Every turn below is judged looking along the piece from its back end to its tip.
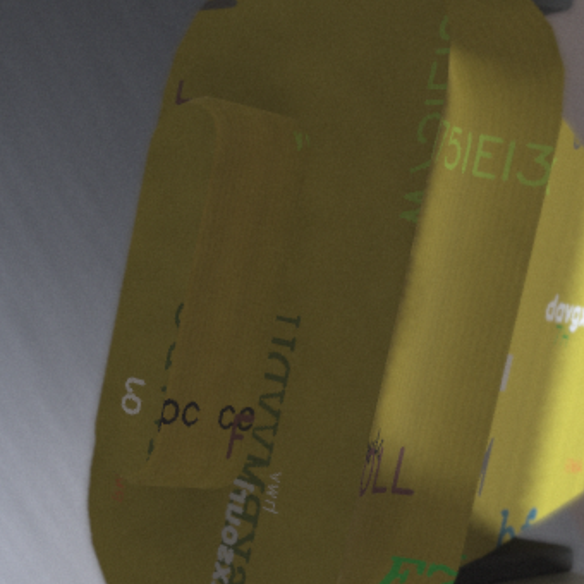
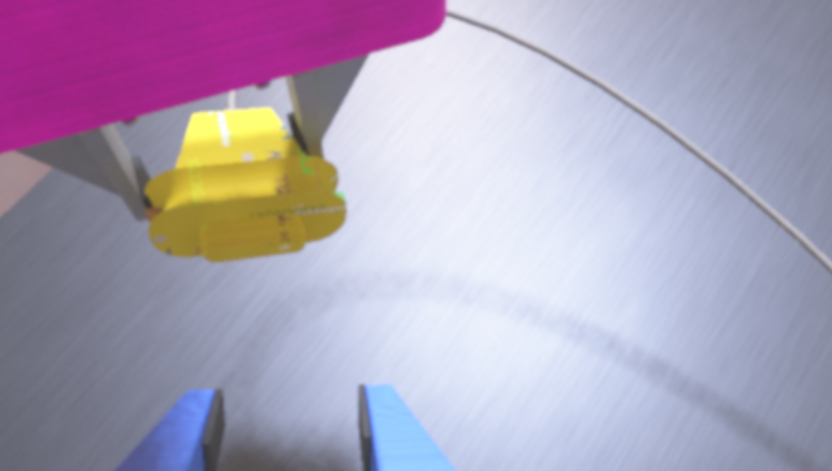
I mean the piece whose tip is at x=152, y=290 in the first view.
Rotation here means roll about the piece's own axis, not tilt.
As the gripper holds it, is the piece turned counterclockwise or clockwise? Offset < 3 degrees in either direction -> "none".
counterclockwise
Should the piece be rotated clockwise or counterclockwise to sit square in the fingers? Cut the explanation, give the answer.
clockwise
